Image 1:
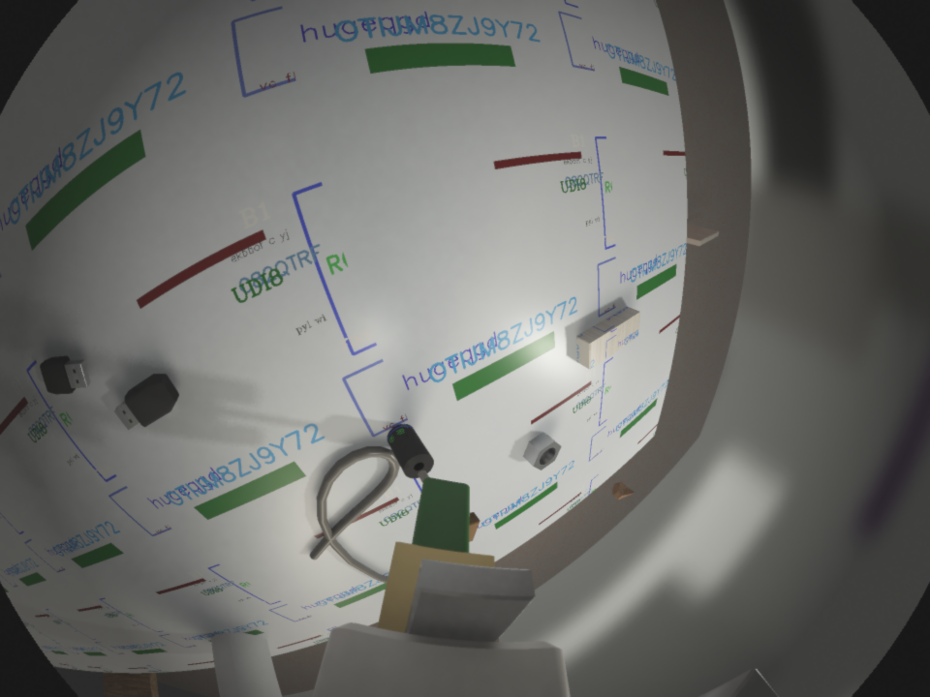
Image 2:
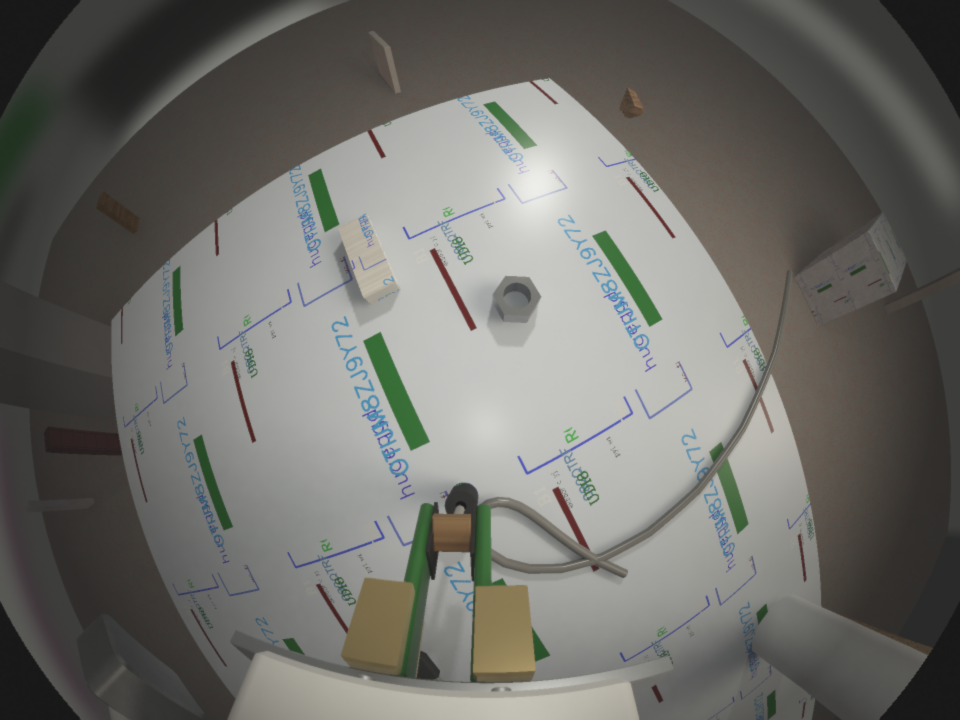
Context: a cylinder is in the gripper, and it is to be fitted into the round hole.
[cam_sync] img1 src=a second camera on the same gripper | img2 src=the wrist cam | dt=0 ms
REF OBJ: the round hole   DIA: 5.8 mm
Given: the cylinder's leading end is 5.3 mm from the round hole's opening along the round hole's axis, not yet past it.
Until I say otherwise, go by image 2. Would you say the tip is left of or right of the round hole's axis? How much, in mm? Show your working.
Tip at (459, 509), round hole at (460, 506)
Gap along the axis ≈ 5.3 mm
Pushed straight in, it lands at (460, 507)
Its miss has a component of 0.2 px left
Scale that way ≈ 1.94 px/mm
Offset = 0.2 / 1.94 = 0.1 mm
=> Left, 0.1 mm
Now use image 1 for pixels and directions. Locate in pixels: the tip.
(422, 473)
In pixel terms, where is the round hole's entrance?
(419, 466)
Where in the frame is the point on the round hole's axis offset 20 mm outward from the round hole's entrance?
(435, 493)
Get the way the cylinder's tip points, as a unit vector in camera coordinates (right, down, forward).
[-0.48, -0.38, 0.79]
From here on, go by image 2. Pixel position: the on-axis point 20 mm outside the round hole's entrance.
(457, 516)
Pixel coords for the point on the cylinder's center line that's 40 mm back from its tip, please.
(451, 534)
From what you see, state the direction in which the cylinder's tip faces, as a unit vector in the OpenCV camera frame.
[0.02, 0.20, 0.98]
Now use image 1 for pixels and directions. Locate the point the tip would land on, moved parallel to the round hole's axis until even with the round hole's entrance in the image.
(418, 466)
